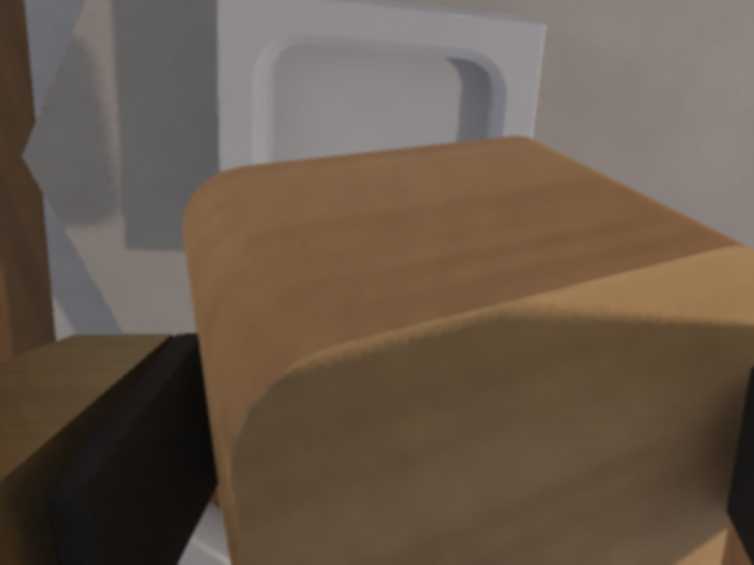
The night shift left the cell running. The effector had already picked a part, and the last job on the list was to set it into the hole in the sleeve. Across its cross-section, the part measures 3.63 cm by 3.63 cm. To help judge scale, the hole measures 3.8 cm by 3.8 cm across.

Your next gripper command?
Tilt the part's back end 20° left, pivoting on its leading end. Roll it 5° clockwise, as seen from its back end. Shift the part 3.3 mm left and 1.8 mm to the near side. Then slide it straight in.
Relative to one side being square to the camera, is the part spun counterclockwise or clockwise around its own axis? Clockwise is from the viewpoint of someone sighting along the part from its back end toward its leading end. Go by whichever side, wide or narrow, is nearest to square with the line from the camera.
clockwise
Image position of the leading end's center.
[395, 318]
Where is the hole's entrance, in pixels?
[380, 162]
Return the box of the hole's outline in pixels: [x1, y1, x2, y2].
[264, 41, 499, 266]
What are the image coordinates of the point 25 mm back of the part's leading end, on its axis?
[514, 485]
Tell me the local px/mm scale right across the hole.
5.9
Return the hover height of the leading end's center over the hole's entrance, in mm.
51.1 mm
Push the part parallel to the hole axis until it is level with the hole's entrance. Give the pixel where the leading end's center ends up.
[399, 173]
